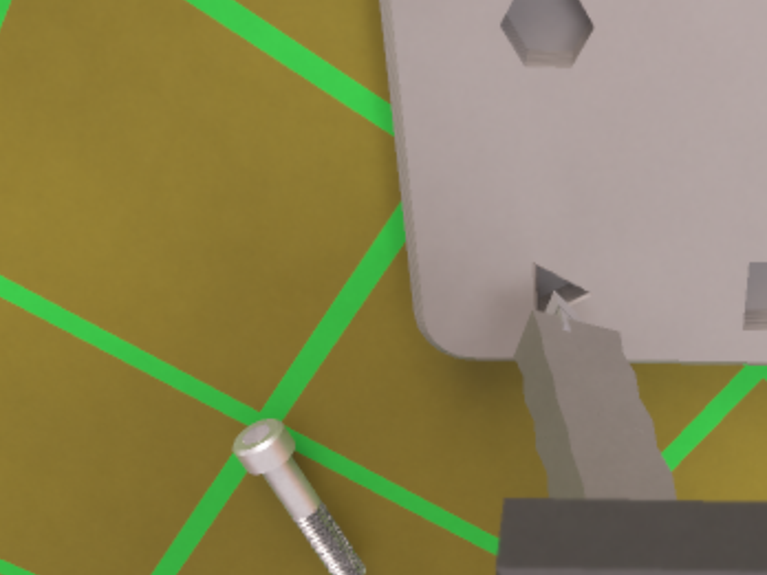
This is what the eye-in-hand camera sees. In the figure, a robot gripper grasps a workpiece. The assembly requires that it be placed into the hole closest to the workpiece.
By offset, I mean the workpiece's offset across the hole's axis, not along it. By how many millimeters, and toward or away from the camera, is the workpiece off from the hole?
2.7 mm toward the camera.
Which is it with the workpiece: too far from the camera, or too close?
Too close to the camera, 2.7 mm.
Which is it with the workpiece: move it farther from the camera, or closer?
Move it farther from the camera, 2.7 mm.
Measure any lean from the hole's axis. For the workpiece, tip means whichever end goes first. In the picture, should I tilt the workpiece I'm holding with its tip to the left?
No
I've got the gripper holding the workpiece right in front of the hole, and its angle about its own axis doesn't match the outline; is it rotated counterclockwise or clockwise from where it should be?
It's rotated 22° clockwise from where it should be.
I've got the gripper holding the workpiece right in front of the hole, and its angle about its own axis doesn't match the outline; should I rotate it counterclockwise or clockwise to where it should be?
Rotate it 22° counterclockwise.
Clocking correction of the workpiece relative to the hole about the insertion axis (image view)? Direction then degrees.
CCW 22 deg
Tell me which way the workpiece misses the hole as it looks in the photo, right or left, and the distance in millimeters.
Right, 1.1 millimeters
